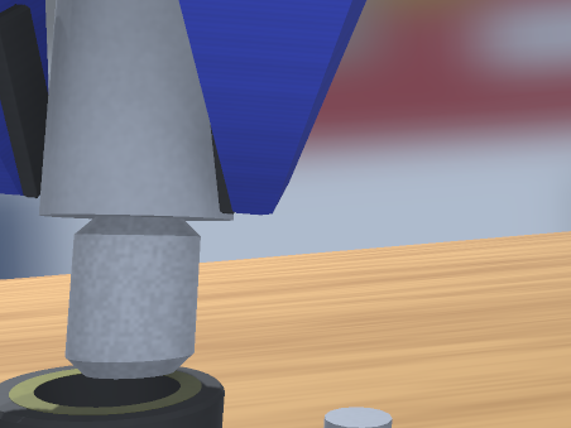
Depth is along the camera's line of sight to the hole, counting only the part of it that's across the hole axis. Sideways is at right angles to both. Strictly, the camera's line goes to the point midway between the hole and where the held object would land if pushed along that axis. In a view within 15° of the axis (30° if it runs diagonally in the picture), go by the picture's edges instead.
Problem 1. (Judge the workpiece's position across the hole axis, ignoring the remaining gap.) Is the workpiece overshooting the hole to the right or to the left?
right
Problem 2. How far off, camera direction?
3.0 mm too far from the camera.
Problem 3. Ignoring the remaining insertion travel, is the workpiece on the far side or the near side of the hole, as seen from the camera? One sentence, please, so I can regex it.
It is on the far side.
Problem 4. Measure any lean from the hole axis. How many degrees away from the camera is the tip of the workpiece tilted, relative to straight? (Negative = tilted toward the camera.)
-6°
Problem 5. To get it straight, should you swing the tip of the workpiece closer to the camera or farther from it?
farther
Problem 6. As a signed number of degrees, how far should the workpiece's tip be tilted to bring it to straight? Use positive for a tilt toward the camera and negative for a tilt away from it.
-6°
